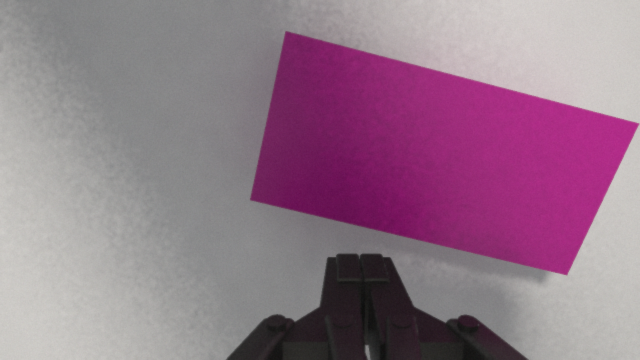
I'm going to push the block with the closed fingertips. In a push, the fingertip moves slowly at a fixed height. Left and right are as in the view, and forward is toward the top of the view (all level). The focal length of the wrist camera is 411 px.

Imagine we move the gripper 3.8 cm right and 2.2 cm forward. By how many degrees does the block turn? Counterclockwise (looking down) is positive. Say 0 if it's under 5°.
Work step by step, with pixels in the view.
The push goes from (358, 284) to (486, 222).
In the view, it goes mostly right.
The center of mass is at (426, 151). Projected to the push's height, it's at (431, 157).
The push's line passes below the center of mass.
Pushing right, below the center of mass, turns it counterclockwise.
Answer: 21

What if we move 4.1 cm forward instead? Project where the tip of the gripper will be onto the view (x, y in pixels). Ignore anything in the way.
(362, 159)
